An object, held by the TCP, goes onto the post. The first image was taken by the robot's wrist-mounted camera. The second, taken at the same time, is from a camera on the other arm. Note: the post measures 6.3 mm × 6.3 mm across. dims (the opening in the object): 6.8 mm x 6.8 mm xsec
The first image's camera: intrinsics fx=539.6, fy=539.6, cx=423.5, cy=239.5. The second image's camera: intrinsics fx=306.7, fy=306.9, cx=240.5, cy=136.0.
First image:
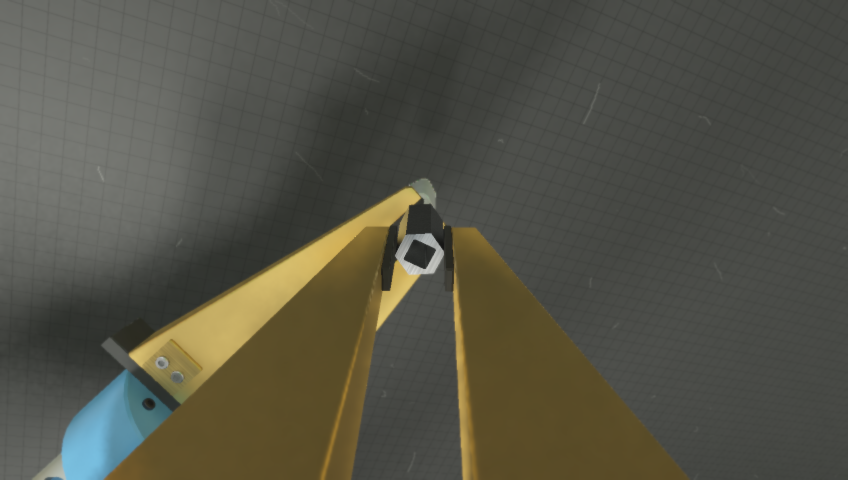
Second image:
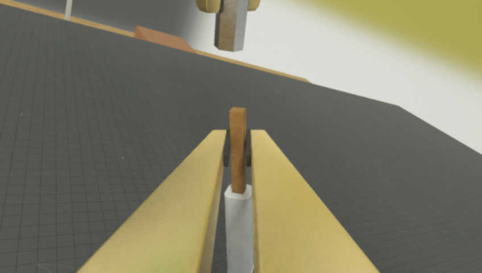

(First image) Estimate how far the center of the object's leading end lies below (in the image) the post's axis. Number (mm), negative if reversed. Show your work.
Leading end at (421, 221), post at (414, 230)
Gap along the axis ≈ 26.1 mm
Pushed straight on, it lands at (423, 208)
Its miss has a component of 22.3 px toward the top of the picture
Scale that way ≈ 2.74 px/mm
Offset = 22.3 / 2.74 = 8.1 mm
=> -8.1

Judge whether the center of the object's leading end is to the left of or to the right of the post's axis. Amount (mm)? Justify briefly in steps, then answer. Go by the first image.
Leading end at (421, 221), post at (414, 230)
Gap along the axis ≈ 26.1 mm
Pushed straight on, it lands at (423, 208)
Its miss has a component of 9.0 px right
Scale that way ≈ 2.78 px/mm
Offset = 9.0 / 2.78 = 3.2 mm
=> 3.2 mm right

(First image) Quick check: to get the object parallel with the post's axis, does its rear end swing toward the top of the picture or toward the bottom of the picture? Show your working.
Leading end at (421, 221)
20 mm back along its center line: (420, 246)
If it were straight, that would be at (419, 235)
The difference has a component of 10.8 px toward the bottom of the picture
At about 3.55 px/mm, that's 10.8 / 3.55 = 3.0 mm
Its rear end leans asin(3.0 / 20) = 9° that way, so its leading end points toward the top of the picture
=> up

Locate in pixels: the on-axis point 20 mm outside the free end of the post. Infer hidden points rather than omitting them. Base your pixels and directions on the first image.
(412, 242)

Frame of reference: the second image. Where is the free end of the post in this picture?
(237, 109)

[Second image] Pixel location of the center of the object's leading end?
(228, 48)

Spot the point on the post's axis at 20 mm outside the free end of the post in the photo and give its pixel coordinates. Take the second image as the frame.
(237, 65)

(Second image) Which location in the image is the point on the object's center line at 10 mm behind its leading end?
(230, 24)

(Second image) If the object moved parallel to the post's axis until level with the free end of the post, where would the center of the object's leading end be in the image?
(229, 104)

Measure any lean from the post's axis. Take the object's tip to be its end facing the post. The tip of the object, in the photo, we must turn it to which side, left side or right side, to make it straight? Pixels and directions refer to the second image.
right
